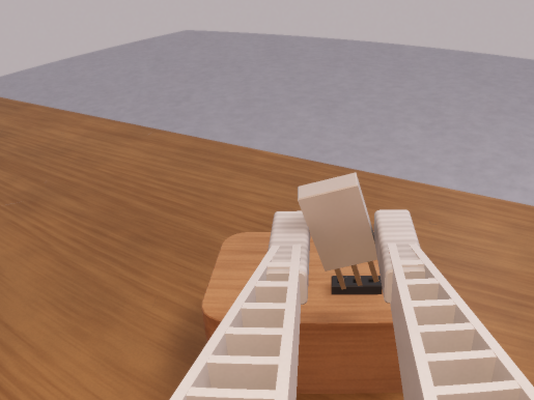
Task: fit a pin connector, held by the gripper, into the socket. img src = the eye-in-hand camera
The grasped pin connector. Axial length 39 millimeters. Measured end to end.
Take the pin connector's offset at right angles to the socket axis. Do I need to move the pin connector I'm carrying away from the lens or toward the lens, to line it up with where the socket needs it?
I need to move it away from the lens.
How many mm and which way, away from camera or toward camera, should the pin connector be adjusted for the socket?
11.5 mm away from the camera.
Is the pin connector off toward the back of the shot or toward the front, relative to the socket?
Toward the front
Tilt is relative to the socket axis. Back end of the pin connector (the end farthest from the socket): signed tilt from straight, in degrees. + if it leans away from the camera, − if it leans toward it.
-12.7°
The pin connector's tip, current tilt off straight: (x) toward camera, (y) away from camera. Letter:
y
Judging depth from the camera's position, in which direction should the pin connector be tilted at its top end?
Away from the camera's position
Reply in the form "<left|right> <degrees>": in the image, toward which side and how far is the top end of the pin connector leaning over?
left 14.0
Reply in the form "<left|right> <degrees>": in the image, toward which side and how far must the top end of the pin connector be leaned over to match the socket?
right 14.0
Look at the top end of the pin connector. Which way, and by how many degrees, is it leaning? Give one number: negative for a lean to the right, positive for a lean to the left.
+14.0°
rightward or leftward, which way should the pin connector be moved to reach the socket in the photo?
leftward
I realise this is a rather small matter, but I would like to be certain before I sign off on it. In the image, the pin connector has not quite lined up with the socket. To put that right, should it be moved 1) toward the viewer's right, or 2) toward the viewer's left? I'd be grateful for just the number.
2
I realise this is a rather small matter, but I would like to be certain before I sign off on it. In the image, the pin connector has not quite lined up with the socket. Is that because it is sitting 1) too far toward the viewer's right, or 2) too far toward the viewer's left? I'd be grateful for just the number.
1
